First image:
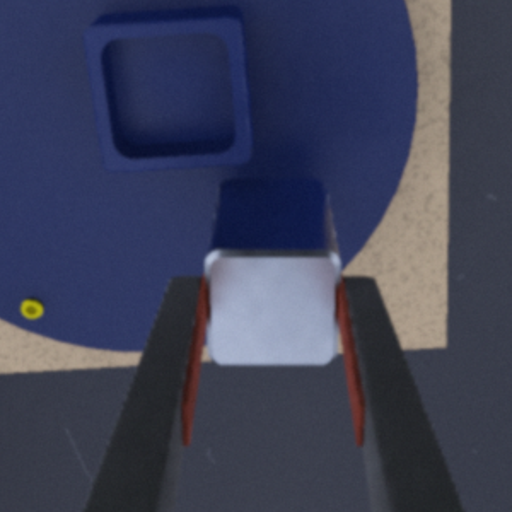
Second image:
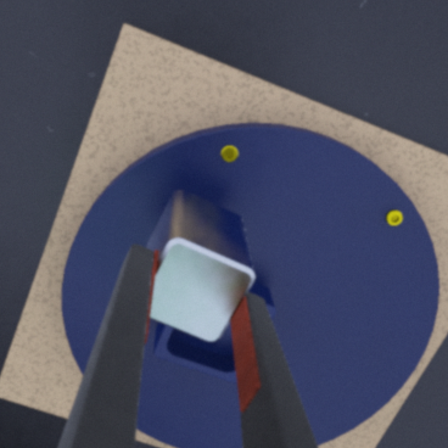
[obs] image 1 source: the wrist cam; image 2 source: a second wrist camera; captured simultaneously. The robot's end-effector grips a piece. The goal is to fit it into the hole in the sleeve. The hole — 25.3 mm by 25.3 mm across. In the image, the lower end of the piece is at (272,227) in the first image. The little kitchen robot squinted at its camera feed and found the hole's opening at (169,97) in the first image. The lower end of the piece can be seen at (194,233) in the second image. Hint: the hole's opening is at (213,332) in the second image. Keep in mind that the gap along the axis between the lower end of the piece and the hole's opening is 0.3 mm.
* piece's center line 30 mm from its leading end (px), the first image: (272,300)
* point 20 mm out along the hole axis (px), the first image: (155,130)
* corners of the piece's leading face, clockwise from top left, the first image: (222,181), (322,181), (320,271), (224,271)
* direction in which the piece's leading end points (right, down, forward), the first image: [0.00, -0.33, 0.94]
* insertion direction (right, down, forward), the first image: [0.00, -0.35, 0.94]
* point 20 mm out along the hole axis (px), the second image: (216,373)
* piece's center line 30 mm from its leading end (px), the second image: (195,285)
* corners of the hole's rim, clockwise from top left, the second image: (191,287), (266,313), (234,376), (162,351)
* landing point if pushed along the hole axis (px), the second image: (194,233)
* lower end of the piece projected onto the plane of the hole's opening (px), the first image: (272,226)

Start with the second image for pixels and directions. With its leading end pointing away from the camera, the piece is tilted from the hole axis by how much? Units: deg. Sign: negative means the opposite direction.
-1

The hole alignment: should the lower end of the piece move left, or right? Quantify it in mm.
right, 4.3 mm

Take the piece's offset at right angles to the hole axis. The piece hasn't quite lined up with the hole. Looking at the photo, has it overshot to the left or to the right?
It has overshot to the left.

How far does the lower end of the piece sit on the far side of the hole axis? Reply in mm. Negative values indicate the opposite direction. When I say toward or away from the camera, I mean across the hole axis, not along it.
-34.9

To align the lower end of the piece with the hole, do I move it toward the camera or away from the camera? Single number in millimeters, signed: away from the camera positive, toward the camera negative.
34.9

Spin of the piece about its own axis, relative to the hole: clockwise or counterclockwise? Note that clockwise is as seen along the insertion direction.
clockwise

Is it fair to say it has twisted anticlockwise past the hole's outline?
No
